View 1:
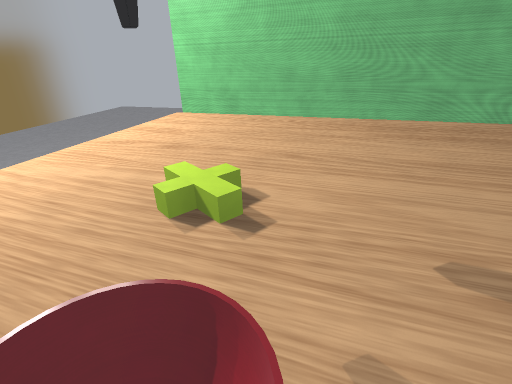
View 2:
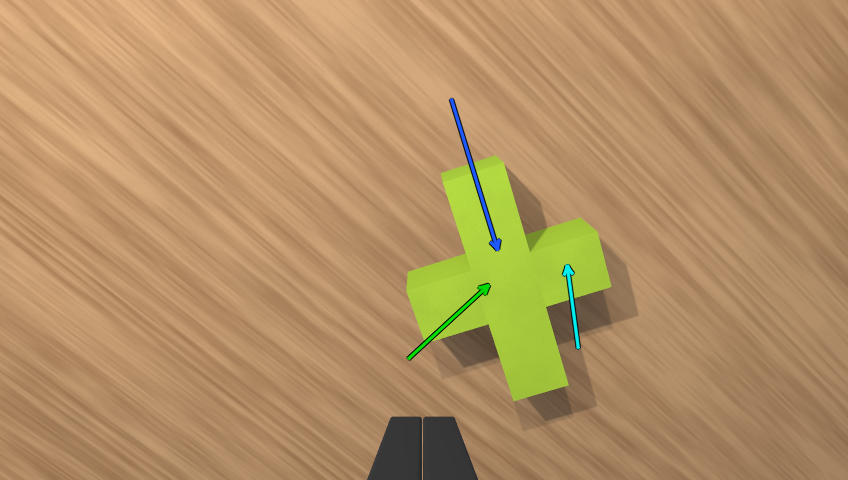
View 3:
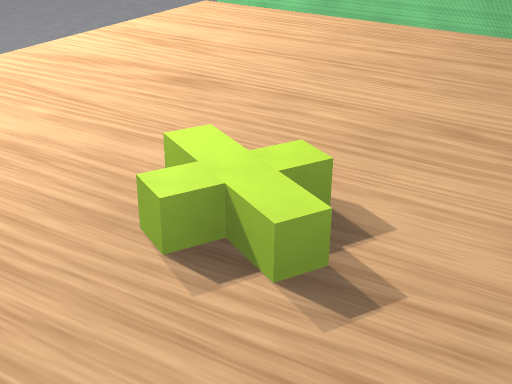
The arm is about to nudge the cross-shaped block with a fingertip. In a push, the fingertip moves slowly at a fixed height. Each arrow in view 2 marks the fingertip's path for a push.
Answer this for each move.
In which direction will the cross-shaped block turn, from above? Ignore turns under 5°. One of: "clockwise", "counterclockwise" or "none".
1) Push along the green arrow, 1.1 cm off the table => clockwise
